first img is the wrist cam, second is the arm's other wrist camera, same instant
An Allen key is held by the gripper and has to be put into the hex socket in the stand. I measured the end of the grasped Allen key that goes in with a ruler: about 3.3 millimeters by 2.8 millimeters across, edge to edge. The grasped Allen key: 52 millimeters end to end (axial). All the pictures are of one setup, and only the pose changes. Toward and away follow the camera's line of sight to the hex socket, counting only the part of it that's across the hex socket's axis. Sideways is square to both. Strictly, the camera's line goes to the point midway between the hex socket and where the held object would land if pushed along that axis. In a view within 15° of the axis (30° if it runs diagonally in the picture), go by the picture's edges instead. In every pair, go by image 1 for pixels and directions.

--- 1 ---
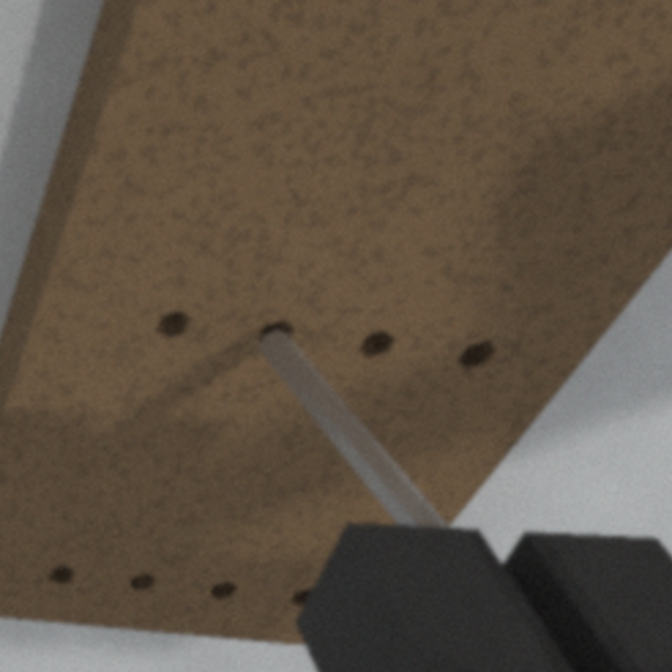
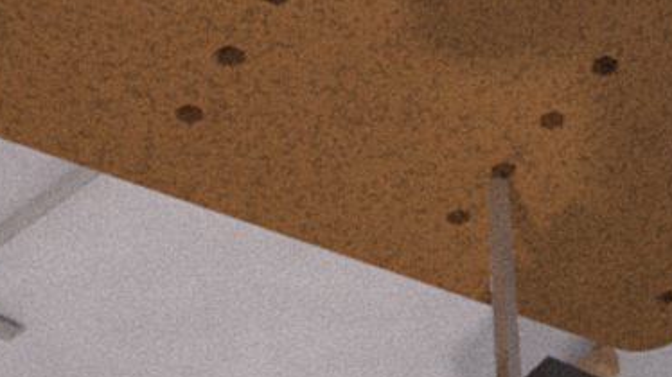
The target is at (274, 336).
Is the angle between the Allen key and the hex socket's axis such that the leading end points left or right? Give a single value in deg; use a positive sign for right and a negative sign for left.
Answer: -12
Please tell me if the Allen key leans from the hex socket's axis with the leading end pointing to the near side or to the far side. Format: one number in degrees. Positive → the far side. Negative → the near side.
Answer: +2
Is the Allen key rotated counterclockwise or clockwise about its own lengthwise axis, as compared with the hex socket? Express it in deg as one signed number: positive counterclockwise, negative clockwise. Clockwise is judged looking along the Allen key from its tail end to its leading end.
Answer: +3
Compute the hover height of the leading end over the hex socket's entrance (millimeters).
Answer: 2.0

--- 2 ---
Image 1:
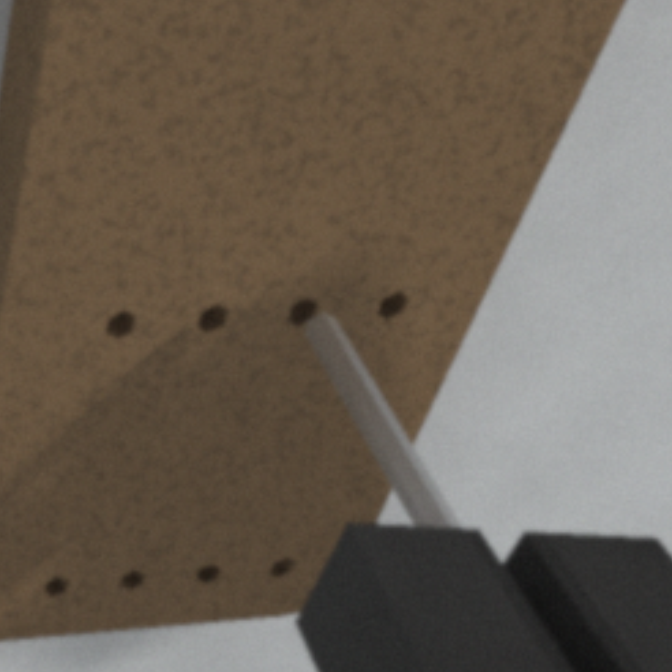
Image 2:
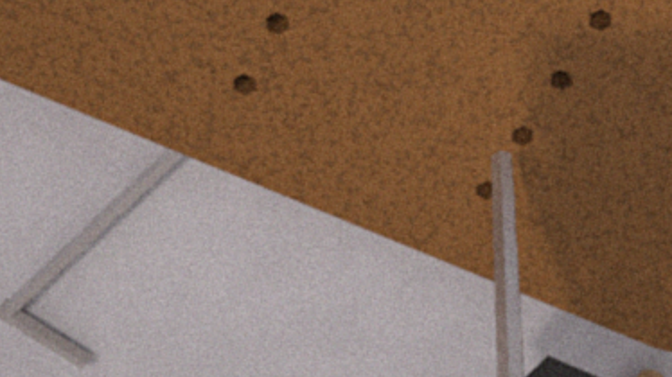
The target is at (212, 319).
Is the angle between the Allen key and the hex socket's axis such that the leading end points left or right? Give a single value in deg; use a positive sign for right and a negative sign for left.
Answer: +7
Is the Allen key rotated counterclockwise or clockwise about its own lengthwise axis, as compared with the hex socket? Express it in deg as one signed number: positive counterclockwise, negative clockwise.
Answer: +8
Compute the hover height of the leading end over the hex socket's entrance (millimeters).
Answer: 15.3

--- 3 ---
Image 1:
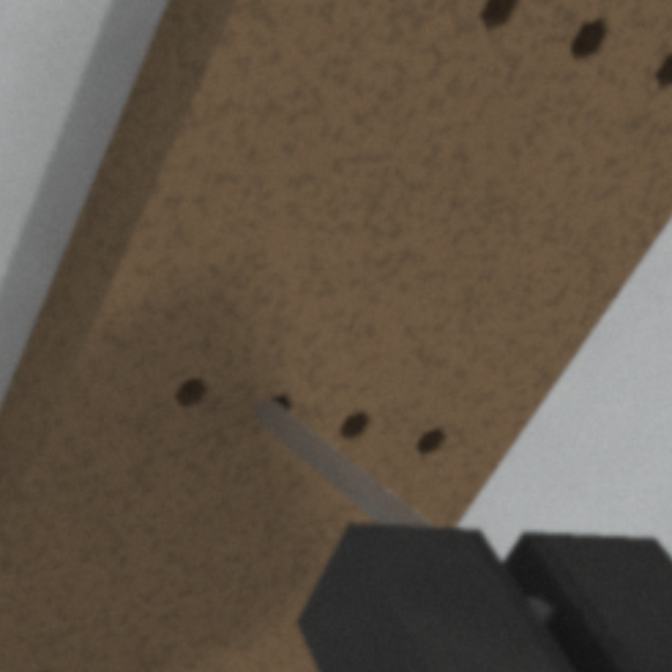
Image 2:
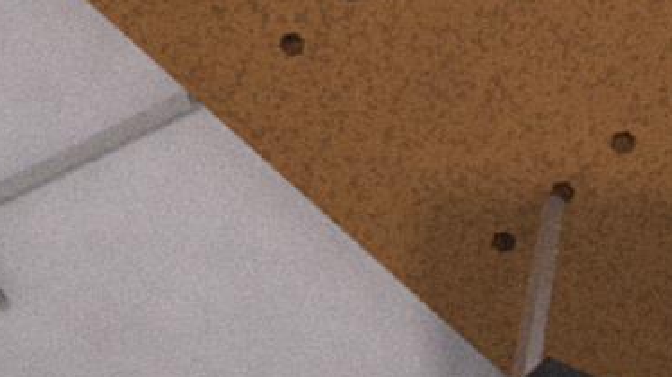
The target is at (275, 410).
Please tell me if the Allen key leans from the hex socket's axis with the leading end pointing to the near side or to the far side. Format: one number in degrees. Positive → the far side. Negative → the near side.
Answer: +8
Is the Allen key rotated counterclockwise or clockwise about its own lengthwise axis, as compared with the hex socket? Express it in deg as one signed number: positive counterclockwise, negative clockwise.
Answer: +13
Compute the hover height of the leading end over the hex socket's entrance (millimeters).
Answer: 0.3

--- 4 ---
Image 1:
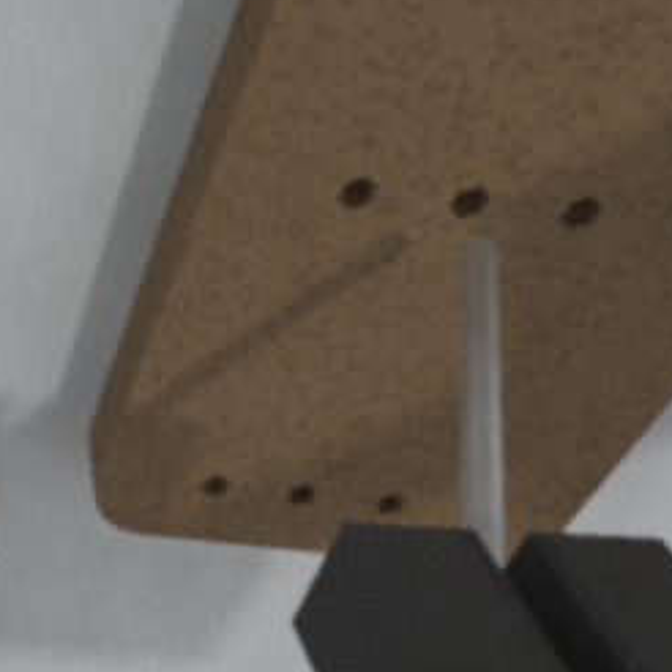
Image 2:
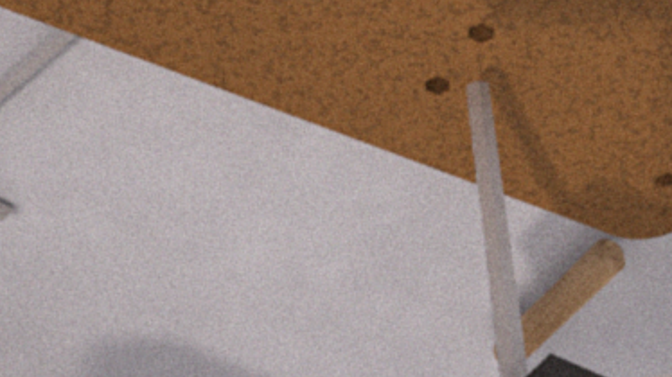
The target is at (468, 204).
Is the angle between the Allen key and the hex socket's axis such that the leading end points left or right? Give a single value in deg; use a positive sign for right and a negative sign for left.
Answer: +14
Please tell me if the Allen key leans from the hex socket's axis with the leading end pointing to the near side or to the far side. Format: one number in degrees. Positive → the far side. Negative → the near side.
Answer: -3
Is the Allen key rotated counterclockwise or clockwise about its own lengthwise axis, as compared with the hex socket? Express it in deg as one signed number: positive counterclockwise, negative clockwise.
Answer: 0
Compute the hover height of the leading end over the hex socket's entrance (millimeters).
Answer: 8.7

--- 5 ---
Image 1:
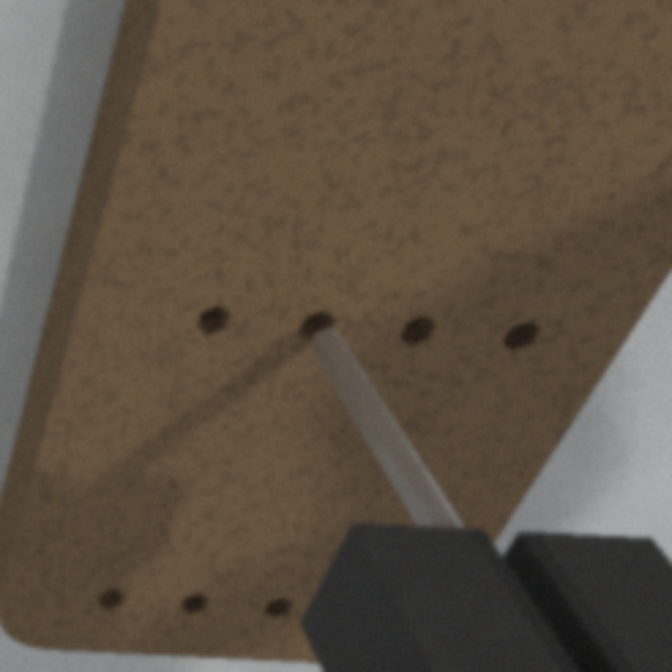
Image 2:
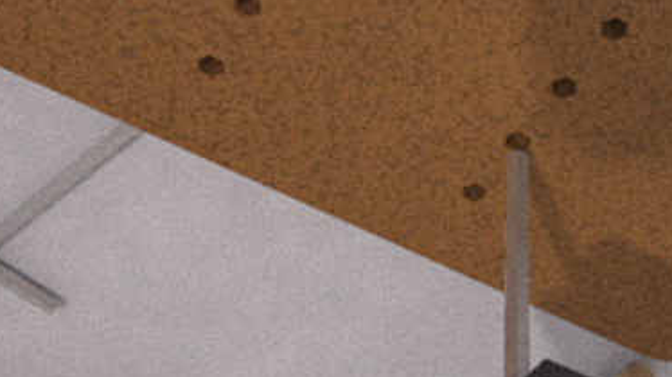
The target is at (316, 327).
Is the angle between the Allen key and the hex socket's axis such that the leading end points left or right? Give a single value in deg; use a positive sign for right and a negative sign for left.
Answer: 0
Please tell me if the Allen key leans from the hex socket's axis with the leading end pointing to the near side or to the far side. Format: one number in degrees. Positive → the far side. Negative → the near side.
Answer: 0
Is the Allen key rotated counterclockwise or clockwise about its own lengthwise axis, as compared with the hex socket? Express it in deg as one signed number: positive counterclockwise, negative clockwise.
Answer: 0
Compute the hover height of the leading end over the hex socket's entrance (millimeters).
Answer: 2.8

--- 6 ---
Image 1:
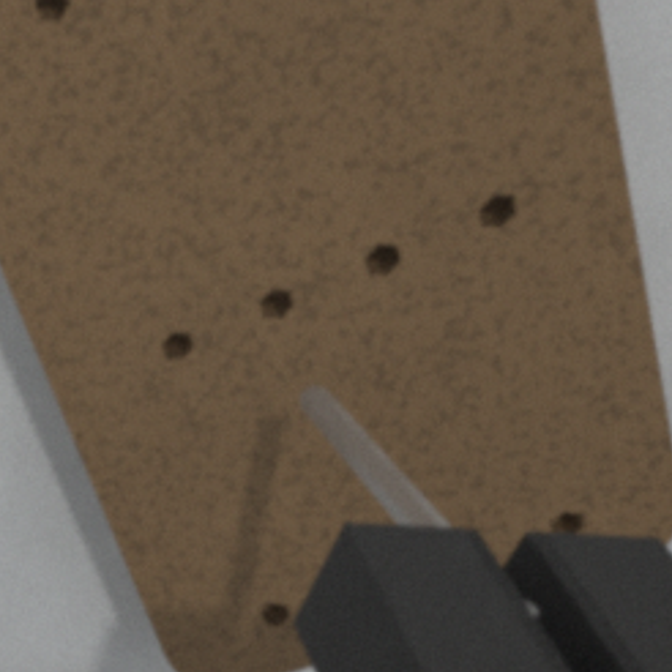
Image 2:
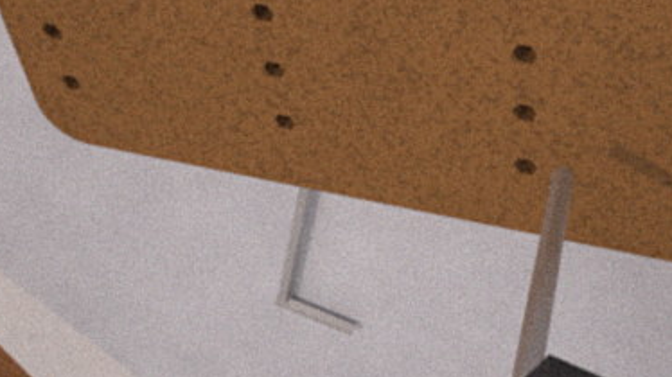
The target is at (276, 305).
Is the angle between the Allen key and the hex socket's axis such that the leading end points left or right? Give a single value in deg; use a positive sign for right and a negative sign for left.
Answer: -7
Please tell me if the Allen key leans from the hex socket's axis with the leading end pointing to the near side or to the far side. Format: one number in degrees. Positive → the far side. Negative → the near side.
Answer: -5
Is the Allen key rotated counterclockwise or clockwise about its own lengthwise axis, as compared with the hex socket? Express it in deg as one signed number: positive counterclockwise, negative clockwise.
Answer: -18
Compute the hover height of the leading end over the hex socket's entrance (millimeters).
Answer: 10.7
